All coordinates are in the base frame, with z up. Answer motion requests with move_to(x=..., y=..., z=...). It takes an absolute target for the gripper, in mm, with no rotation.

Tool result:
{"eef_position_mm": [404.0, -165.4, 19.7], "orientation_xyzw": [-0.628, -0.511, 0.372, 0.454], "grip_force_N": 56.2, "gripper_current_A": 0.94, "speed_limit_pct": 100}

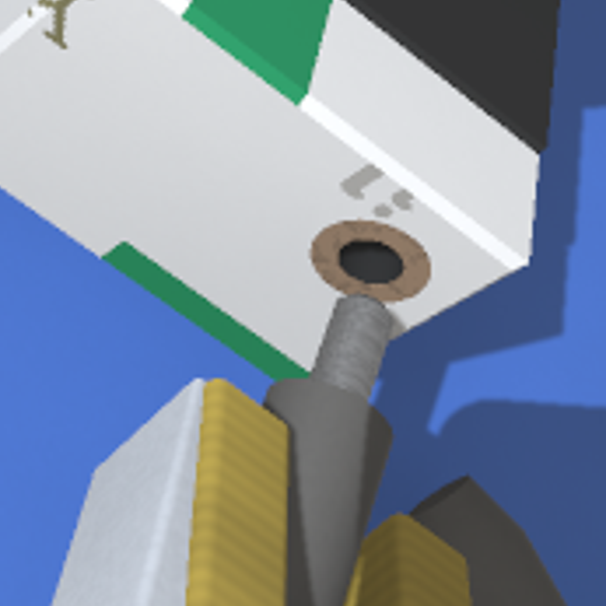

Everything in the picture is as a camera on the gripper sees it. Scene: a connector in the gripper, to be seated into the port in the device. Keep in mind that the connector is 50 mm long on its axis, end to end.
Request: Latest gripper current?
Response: 0.94 A
